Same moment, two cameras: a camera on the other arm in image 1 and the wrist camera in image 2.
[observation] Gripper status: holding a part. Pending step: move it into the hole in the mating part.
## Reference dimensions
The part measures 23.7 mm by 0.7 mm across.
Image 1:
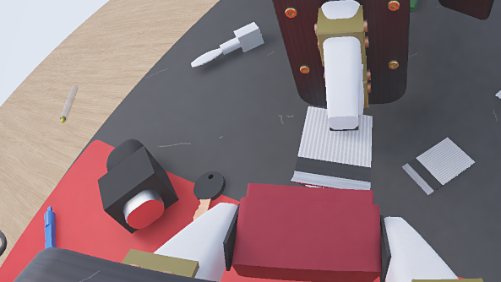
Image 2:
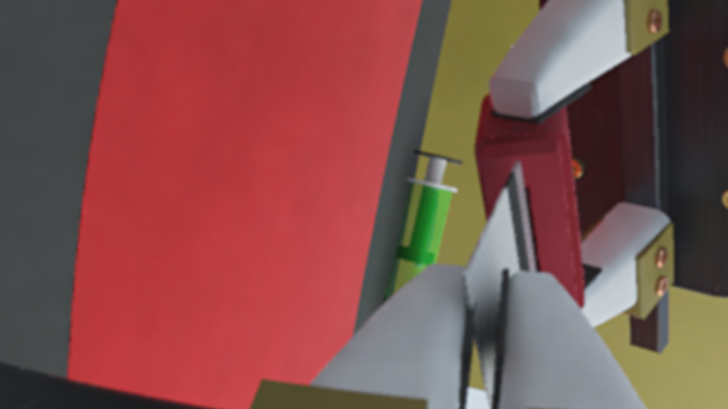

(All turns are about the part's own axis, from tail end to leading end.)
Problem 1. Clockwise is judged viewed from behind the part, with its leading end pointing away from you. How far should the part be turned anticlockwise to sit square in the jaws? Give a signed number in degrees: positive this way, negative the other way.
-13
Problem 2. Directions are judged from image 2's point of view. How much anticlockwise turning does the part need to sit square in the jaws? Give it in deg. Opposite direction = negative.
-13
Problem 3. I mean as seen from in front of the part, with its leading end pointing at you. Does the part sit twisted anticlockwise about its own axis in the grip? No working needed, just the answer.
No
